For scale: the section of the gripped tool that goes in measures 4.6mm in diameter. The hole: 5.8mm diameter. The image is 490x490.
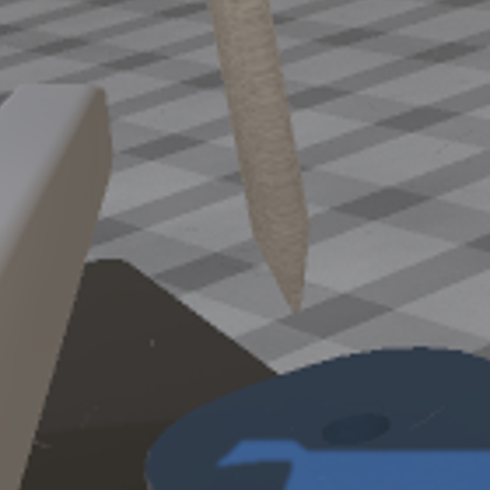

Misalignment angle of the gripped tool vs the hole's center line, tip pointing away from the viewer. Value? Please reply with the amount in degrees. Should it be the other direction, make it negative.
+1

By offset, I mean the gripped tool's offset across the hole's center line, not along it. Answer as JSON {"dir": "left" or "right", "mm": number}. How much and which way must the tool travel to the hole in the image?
{"dir": "right", "mm": 3}

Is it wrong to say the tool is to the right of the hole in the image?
Yes

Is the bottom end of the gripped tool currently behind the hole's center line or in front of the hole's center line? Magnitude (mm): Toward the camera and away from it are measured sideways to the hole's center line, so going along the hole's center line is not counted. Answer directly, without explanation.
1 mm behind

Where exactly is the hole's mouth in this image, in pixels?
(355, 428)

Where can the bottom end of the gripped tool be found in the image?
(296, 311)

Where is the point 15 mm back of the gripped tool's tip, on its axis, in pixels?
(263, 132)

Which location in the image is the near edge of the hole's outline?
(358, 443)

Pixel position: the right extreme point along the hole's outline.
(390, 422)

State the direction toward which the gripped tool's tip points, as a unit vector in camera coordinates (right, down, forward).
[0.13, 0.94, 0.32]

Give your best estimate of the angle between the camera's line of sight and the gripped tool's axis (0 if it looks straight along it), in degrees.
69

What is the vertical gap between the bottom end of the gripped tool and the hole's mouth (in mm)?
10

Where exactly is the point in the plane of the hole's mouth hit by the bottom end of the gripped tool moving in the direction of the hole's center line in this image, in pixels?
(317, 429)
